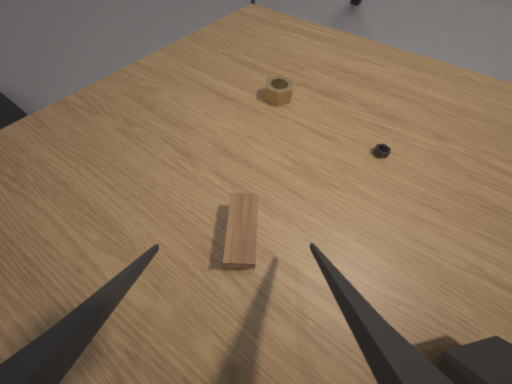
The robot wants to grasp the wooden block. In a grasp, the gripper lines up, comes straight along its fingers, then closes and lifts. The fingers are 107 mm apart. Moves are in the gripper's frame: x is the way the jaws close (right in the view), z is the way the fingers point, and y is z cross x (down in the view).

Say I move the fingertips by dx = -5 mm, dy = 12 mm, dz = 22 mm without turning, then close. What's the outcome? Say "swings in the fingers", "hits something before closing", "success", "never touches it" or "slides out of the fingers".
success

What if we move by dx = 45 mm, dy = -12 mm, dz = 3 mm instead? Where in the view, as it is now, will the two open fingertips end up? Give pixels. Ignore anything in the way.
(223, 228) and (371, 228)

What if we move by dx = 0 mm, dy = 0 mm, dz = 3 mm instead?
(160, 244) and (308, 242)
